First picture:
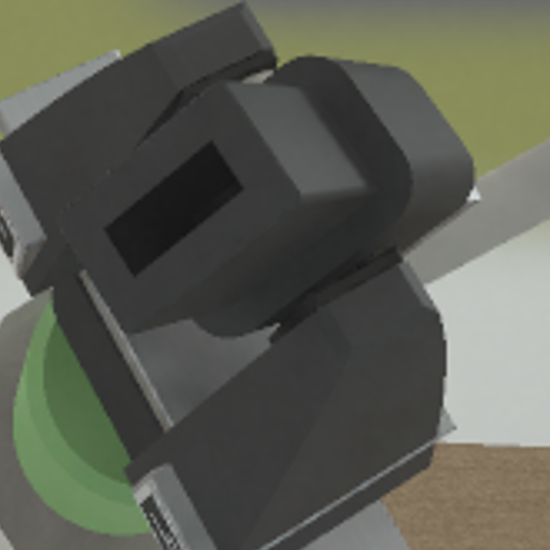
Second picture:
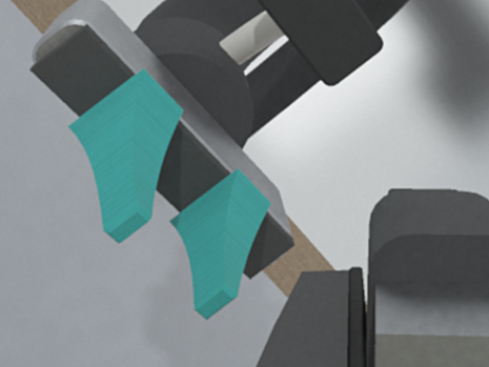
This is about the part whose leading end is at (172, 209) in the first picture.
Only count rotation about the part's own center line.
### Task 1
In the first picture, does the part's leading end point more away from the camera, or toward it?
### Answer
Toward
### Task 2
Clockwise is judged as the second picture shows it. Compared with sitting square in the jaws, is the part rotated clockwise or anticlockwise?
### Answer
Clockwise
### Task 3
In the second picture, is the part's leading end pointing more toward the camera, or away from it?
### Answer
Away
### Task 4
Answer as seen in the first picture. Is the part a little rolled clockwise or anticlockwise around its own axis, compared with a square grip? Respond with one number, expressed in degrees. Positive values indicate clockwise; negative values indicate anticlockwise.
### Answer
-3
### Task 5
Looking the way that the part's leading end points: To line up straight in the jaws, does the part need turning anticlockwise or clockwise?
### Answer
Anticlockwise
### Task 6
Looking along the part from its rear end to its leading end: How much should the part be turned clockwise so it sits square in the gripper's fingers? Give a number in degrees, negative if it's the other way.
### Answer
-3
